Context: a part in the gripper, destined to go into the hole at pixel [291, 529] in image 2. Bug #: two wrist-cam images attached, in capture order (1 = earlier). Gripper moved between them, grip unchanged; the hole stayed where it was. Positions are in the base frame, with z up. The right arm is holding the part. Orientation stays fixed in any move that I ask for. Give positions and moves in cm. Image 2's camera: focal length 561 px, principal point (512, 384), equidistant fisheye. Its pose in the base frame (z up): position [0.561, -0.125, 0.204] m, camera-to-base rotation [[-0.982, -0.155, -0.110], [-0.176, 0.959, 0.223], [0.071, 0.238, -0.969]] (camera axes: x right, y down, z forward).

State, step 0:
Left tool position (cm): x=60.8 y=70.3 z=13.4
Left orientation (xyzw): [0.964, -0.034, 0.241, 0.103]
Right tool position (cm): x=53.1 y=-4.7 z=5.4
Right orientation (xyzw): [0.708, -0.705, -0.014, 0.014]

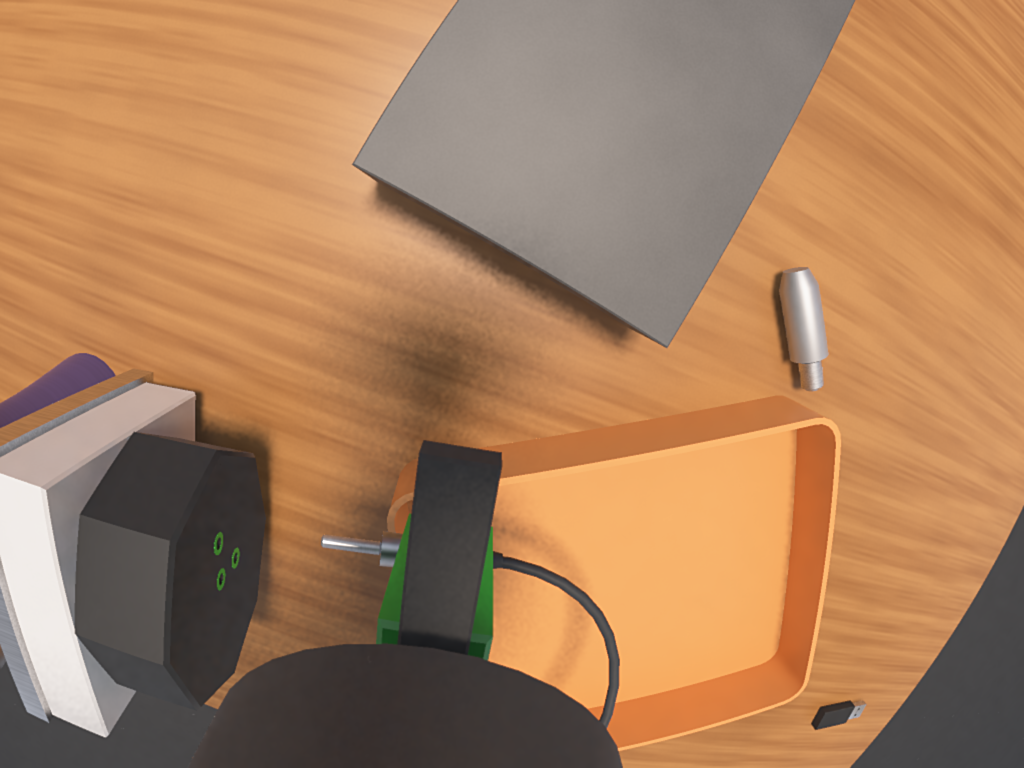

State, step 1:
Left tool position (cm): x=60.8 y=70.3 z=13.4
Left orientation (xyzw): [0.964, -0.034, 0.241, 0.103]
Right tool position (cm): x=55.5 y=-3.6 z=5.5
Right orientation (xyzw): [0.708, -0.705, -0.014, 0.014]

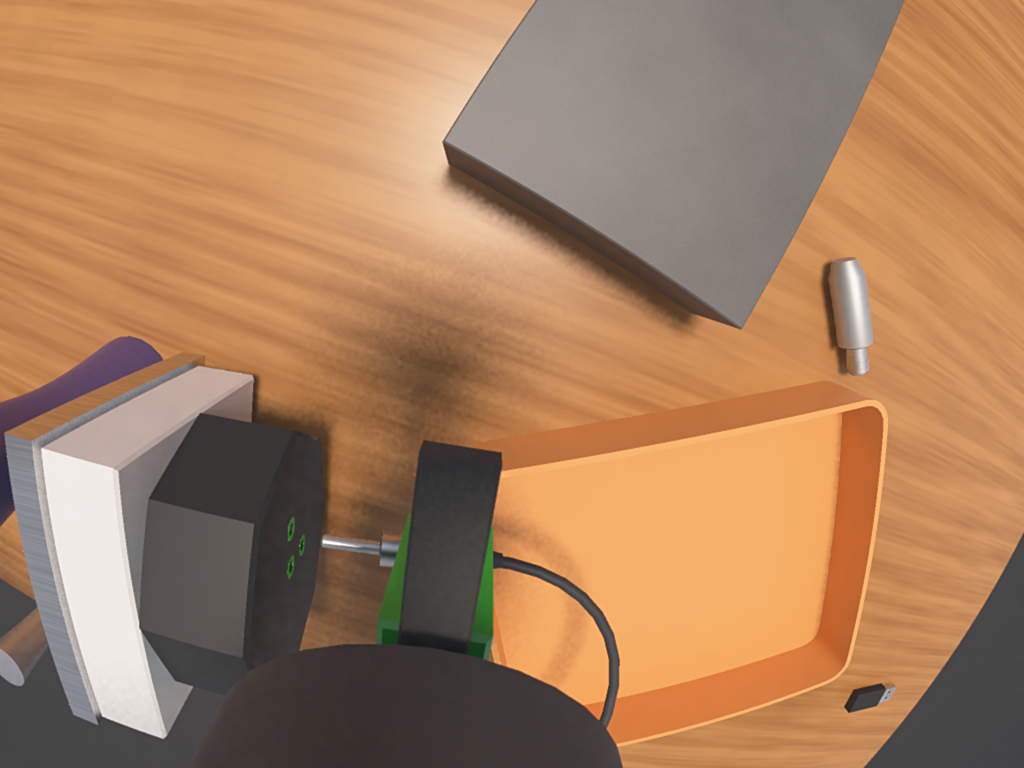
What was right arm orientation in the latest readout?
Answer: [0.708, -0.705, -0.014, 0.014]
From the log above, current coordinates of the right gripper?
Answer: x=55.5 y=-3.6 z=5.5
